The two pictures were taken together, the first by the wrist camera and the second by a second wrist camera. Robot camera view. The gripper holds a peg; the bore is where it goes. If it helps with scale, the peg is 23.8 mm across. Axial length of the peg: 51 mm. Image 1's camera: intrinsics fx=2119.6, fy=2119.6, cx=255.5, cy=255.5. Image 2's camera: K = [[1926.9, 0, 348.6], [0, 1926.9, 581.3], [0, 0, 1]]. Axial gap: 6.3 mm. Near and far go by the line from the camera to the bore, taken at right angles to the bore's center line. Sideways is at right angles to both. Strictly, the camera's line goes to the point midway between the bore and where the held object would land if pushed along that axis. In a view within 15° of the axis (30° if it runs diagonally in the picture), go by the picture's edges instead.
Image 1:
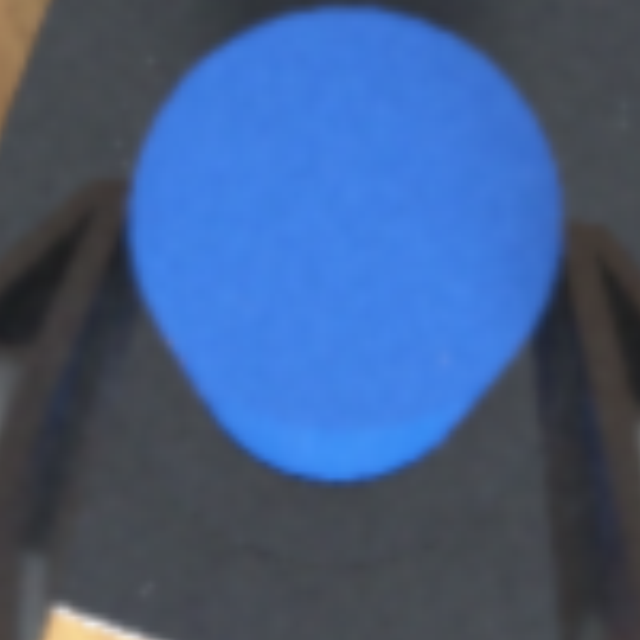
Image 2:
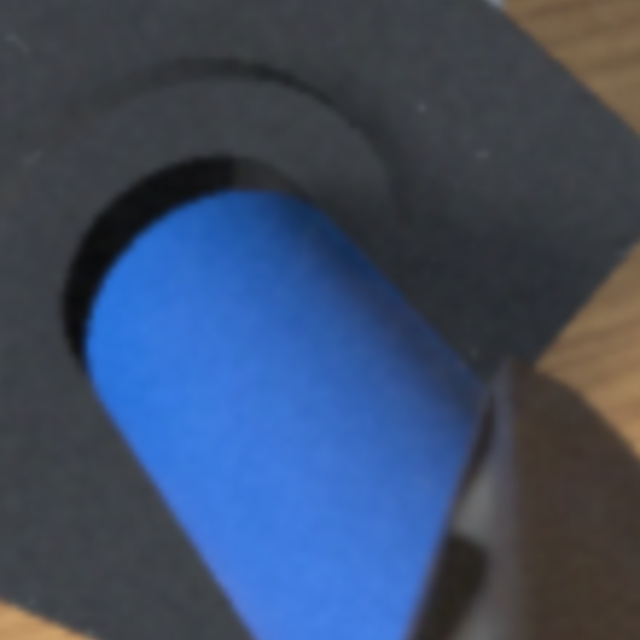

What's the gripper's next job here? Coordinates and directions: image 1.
It's lined up and straight, so slide it straight in.

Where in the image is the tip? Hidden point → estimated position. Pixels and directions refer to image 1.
(337, 328)

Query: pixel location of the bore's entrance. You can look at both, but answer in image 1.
(336, 337)

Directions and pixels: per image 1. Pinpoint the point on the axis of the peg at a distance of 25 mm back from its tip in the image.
(340, 283)

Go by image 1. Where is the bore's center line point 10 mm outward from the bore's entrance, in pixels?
(337, 322)

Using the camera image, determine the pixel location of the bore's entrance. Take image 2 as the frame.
(199, 288)

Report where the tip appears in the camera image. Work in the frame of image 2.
(227, 325)

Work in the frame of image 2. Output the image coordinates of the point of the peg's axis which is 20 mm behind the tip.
(329, 457)

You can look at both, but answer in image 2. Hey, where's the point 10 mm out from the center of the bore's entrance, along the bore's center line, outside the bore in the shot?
(245, 348)

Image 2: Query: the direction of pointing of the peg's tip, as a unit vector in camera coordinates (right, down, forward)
[-0.42, -0.58, 0.70]

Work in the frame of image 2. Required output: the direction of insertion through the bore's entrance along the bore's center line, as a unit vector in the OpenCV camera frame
[-0.42, -0.58, 0.69]

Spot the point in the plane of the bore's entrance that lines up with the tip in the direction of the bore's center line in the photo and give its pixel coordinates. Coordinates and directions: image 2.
(199, 288)

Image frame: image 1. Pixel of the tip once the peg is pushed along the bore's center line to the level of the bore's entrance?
(336, 337)
